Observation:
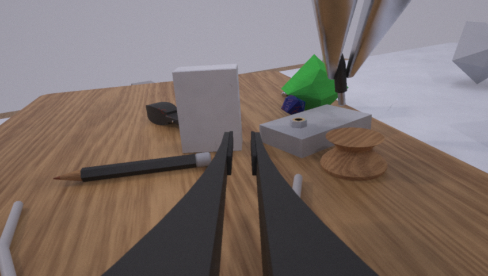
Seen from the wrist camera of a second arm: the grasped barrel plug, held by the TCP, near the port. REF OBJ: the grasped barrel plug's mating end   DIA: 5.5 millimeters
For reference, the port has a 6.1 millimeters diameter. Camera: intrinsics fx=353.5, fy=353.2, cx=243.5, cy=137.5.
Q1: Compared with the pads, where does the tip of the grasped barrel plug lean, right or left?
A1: right
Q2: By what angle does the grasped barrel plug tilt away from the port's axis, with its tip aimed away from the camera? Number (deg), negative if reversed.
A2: 3
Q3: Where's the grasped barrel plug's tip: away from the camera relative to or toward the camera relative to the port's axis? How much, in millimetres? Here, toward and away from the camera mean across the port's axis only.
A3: Hard to tell from this view: probably between 4.0 mm away and 15.0 mm away. I'd look again from closer, or from another side.
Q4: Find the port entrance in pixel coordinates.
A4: [298, 119]
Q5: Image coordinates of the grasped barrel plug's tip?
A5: [342, 104]
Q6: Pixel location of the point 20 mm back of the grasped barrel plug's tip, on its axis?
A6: [340, 79]
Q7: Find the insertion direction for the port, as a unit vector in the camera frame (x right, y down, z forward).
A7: [0.06, 0.94, 0.35]
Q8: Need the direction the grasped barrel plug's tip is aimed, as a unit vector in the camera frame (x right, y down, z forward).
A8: [0.17, 0.91, 0.37]
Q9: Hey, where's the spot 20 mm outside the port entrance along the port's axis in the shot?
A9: [298, 93]
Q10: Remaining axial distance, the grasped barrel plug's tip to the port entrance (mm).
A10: 7.9 mm
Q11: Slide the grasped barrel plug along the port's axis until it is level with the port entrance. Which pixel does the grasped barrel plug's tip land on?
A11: [341, 114]
